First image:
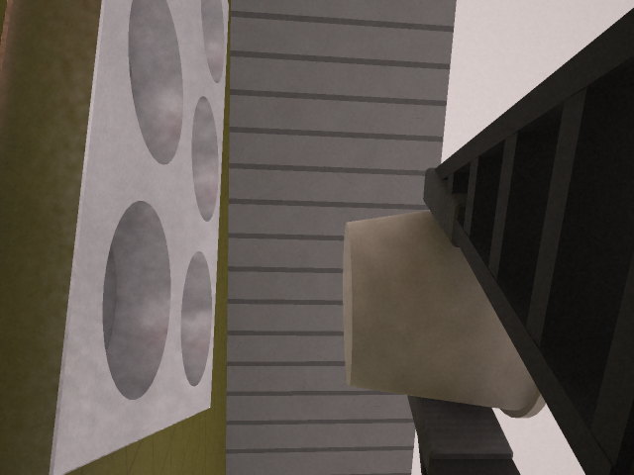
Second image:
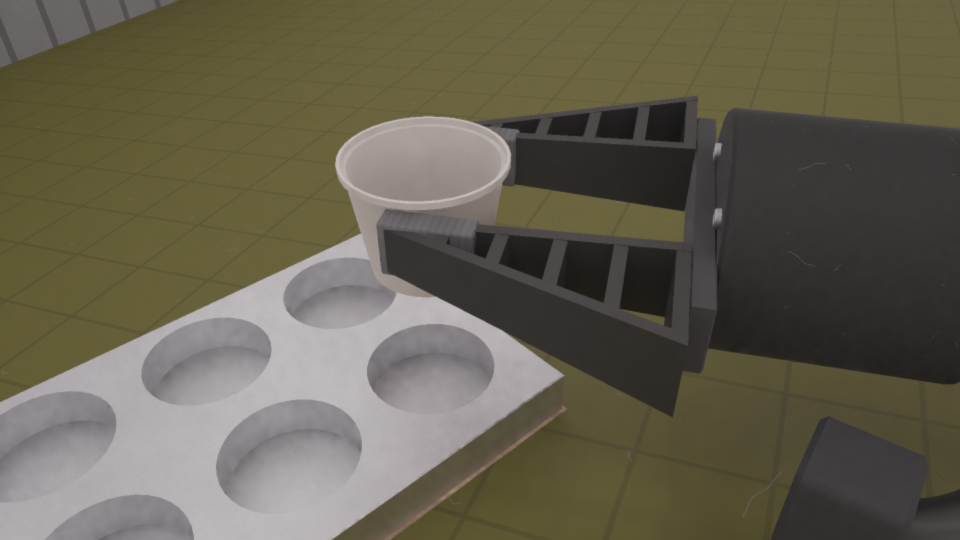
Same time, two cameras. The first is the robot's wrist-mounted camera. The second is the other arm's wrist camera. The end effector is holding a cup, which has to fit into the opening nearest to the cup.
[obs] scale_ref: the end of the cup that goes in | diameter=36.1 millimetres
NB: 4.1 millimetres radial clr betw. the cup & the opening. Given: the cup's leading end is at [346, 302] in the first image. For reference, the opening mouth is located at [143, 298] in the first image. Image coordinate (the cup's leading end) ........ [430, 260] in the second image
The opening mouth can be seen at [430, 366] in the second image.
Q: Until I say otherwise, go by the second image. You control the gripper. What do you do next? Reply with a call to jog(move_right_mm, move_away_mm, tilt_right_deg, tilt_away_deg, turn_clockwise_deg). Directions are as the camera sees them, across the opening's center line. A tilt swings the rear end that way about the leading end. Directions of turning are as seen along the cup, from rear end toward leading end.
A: jog(-1.9, 0.6, 0, 0, 0)
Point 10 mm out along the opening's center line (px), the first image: [187, 298]
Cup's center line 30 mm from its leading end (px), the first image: [480, 302]
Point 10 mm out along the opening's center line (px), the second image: [429, 344]
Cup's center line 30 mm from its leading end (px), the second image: [424, 176]
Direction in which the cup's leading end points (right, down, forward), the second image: [0.01, 0.79, 0.61]
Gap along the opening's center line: 46 mm
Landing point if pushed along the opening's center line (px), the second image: [436, 366]
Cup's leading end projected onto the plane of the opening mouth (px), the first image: [140, 302]
